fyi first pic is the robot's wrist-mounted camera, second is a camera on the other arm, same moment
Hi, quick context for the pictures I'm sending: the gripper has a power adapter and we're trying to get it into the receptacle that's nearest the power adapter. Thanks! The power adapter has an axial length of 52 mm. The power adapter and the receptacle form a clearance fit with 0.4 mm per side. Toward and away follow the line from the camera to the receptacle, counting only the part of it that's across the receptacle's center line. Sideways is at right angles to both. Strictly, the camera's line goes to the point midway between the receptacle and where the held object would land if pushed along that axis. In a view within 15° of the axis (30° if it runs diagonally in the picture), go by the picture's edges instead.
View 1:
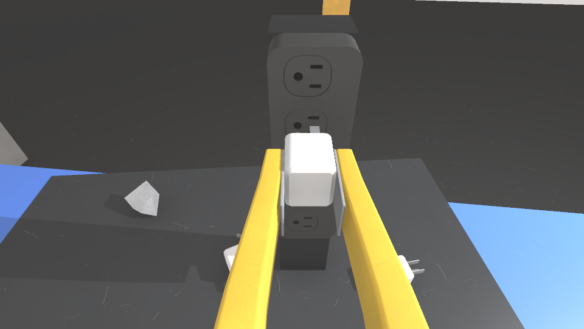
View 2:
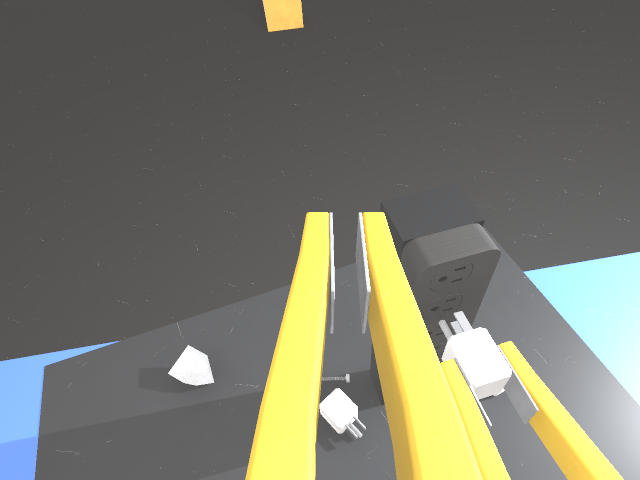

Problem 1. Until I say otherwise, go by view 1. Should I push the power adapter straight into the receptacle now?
Yes. It's lined up and straight, so push it straight in.
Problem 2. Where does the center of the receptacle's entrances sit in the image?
[305, 125]
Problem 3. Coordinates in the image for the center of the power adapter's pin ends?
[306, 134]
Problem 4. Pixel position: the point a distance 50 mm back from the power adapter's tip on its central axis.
[309, 187]
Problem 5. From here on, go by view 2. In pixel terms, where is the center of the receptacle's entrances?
[442, 307]
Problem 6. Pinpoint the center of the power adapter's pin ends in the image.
[449, 318]
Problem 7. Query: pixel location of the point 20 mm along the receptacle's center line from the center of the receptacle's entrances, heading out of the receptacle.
[456, 331]
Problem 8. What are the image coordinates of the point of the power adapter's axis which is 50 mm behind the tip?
[486, 386]
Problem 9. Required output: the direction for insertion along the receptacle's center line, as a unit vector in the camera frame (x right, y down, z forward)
[-0.27, -0.71, 0.65]
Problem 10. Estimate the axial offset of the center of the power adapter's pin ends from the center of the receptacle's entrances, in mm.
9.9 mm
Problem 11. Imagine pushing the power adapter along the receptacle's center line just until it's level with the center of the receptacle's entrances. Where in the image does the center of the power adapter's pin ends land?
[442, 307]
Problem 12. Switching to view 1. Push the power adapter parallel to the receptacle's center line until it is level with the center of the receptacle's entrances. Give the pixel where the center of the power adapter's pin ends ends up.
[305, 126]
